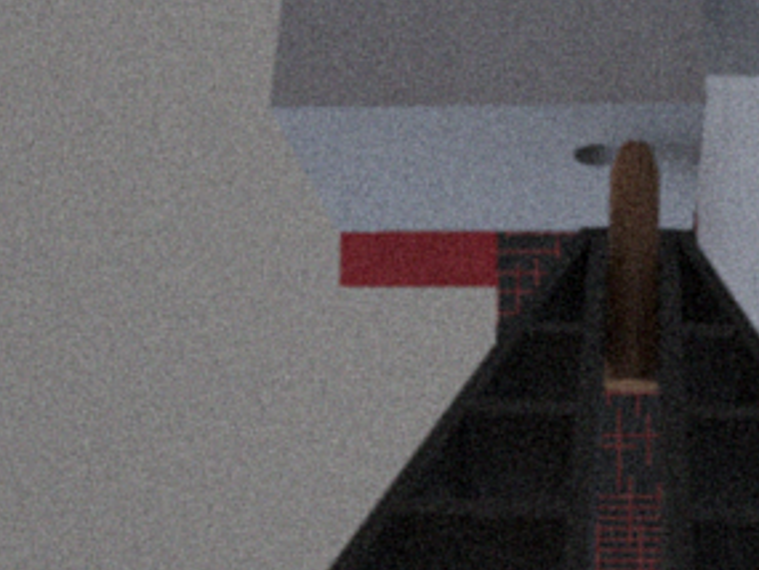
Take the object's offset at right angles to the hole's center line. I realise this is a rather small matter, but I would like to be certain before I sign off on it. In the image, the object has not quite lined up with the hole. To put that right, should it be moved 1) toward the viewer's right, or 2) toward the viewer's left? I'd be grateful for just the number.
2
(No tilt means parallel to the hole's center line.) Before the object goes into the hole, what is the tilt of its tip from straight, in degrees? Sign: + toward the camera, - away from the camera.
+2°
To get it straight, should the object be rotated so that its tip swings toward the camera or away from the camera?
Away from the camera
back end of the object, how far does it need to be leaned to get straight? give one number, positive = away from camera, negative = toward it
-2°
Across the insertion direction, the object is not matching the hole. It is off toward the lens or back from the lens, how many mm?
Toward the lens, 4 mm.
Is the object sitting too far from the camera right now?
No
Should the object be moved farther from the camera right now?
Yes
